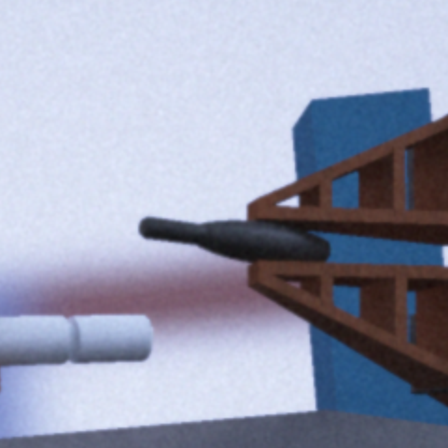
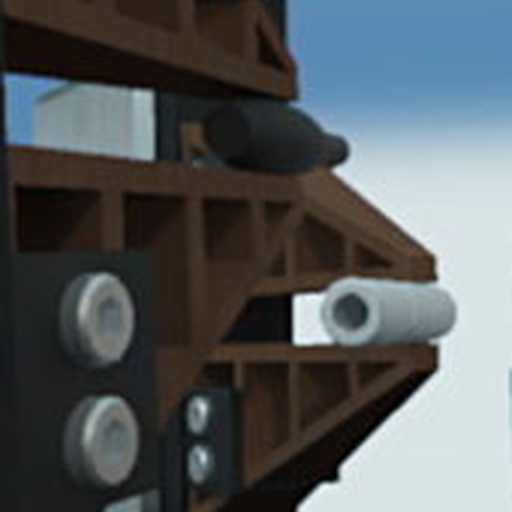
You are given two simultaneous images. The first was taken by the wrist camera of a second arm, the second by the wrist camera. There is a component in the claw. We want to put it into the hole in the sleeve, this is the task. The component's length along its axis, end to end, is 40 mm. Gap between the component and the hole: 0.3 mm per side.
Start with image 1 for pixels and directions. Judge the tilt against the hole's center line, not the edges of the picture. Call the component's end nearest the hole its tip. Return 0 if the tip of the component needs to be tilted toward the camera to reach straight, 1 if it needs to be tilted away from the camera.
1
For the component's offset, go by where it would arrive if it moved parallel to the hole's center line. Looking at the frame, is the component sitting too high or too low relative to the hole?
Too high
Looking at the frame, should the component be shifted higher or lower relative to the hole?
Lower
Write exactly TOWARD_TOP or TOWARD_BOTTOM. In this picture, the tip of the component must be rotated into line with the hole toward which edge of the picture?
TOWARD_BOTTOM
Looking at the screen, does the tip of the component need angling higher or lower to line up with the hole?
Lower
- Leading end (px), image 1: (142, 227)
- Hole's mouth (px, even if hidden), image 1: (144, 338)
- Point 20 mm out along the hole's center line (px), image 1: (242, 336)
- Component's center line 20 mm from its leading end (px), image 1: (236, 239)
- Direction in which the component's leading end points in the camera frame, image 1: [-0.91, -0.03, -0.42]
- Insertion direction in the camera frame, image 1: [-0.93, 0.05, -0.36]
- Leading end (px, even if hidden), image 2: (336, 151)
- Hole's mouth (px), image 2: (350, 313)
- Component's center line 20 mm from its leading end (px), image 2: (289, 143)
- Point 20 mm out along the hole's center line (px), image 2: (291, 312)
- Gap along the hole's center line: 0 mm
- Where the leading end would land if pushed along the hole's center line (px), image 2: (337, 151)
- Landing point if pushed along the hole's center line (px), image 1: (140, 226)
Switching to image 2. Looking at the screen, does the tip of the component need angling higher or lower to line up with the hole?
Lower
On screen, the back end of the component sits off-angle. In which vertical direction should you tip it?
Up
